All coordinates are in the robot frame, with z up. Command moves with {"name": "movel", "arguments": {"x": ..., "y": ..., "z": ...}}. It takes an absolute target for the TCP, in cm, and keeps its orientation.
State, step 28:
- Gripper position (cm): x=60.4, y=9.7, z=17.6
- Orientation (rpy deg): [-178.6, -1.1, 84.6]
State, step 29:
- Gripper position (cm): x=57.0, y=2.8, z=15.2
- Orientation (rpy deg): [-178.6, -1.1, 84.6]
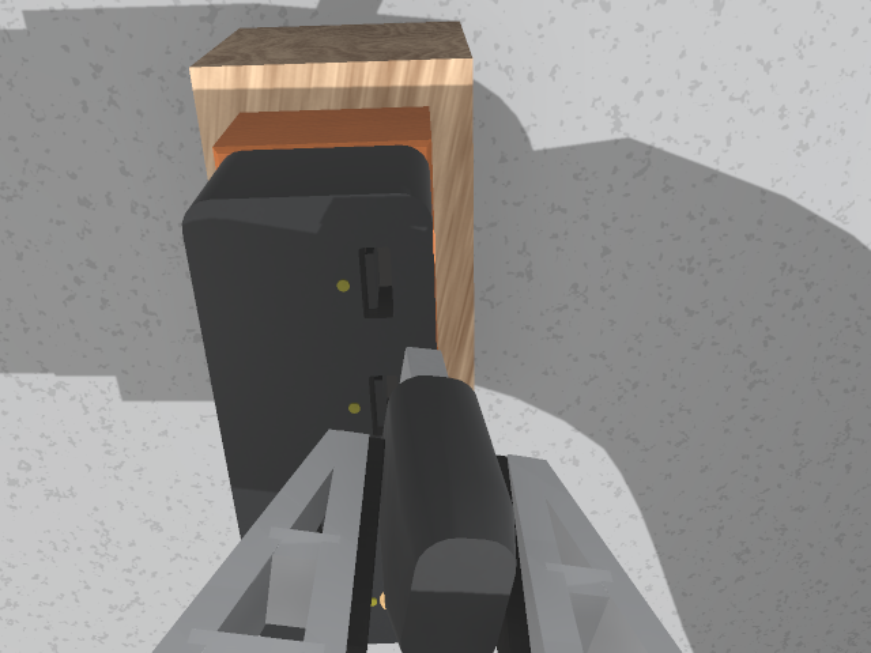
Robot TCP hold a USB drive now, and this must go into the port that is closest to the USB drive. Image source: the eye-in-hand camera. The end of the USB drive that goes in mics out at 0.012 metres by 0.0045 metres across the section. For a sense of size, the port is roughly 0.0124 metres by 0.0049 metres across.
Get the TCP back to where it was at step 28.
{"name": "movel", "arguments": {"x": 60.4, "y": 9.7, "z": 17.6}}
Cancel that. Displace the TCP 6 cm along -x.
{"name": "movel", "arguments": {"x": 51.0, "y": 2.8, "z": 15.2}}
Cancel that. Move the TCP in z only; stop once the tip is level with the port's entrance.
{"name": "movel", "arguments": {"x": 57.0, "y": 2.8, "z": 12.2}}
